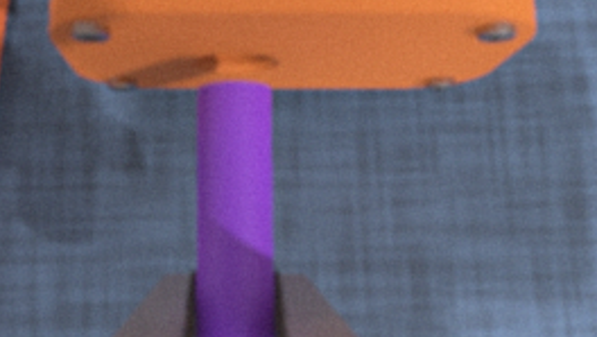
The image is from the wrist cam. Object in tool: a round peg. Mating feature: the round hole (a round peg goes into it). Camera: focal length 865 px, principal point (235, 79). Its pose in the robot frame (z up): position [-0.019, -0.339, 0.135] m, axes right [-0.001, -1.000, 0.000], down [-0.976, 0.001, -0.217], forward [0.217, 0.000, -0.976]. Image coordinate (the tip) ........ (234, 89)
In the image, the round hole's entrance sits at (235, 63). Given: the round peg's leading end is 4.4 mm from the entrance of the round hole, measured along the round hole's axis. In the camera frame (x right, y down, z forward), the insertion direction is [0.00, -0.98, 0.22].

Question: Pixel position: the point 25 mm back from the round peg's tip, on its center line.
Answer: (235, 303)
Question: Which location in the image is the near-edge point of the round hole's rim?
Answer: (235, 54)
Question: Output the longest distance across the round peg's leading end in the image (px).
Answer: 73 px
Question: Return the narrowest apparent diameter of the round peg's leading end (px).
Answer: 15 px
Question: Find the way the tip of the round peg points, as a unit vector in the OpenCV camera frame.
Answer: [-0.01, -0.98, 0.22]
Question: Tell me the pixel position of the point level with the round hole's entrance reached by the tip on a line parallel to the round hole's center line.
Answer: (234, 53)
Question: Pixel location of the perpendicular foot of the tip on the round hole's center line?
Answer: (235, 97)
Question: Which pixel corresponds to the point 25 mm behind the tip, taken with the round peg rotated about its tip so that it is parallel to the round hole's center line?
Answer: (234, 303)
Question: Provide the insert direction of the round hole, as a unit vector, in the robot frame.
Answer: [1.00, 0.00, 0.00]
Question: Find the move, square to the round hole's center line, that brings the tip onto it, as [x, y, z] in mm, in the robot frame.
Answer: [0.0, -0.2, -5.1]
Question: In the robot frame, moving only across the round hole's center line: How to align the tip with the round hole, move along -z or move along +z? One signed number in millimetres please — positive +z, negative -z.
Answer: -5.1
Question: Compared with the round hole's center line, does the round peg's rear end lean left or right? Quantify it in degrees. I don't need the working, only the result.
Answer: Right, 0.2°
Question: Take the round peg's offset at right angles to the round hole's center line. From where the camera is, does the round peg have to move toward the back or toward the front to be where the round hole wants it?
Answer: back
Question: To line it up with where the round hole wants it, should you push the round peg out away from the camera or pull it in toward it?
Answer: Push out
